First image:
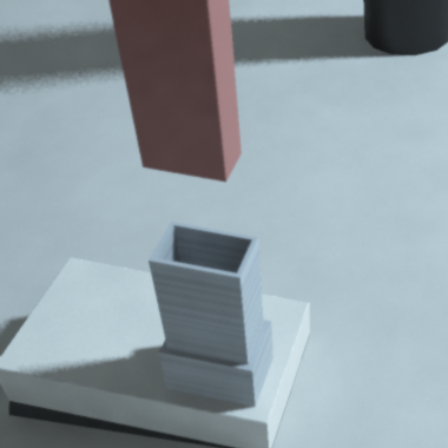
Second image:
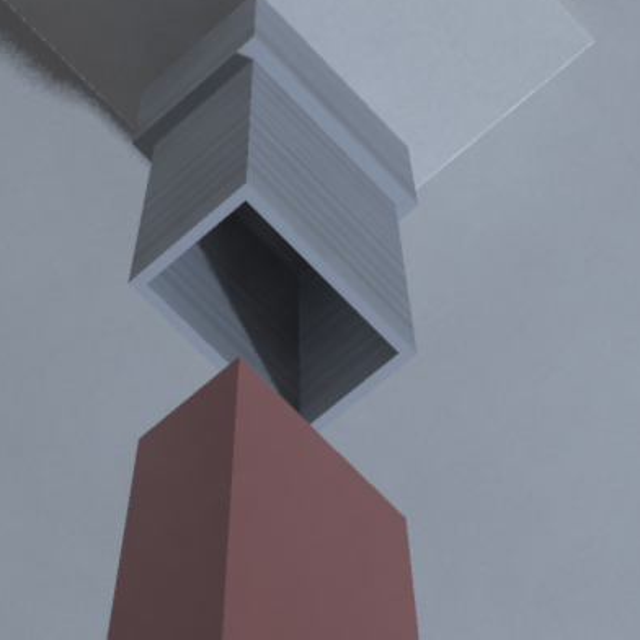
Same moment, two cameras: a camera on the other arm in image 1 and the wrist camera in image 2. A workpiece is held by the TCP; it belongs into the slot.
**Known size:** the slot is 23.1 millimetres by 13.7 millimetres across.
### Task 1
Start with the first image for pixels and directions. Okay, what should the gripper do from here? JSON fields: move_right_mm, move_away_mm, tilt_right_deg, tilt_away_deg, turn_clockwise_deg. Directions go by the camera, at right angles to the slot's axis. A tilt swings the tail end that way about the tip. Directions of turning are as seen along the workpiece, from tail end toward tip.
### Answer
{"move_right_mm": -0.1, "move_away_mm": -0.2, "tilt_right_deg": 0, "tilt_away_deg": 0, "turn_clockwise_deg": 0}
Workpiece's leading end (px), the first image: (193, 163)
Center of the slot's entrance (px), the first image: (204, 248)
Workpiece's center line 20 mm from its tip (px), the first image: (183, 92)
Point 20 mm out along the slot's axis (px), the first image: (196, 192)
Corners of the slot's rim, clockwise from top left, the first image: (173, 225), (252, 239), (237, 273), (154, 257)
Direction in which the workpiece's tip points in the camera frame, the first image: [-0.07, 0.69, 0.72]
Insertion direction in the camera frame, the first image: [-0.07, 0.69, 0.72]
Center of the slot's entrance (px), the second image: (273, 318)
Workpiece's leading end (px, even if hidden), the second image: (273, 473)
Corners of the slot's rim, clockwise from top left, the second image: (146, 284), (245, 200), (399, 353), (300, 432)
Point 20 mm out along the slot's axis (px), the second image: (271, 420)
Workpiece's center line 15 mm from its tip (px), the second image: (271, 577)
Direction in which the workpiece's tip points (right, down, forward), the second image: [0.01, -0.30, 0.95]
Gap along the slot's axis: 29.1 mm
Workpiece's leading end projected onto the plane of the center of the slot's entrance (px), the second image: (275, 317)
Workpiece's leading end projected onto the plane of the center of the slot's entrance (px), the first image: (204, 247)

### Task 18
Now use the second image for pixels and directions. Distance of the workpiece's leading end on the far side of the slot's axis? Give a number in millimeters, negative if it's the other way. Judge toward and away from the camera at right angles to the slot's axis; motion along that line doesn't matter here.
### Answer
-0.2
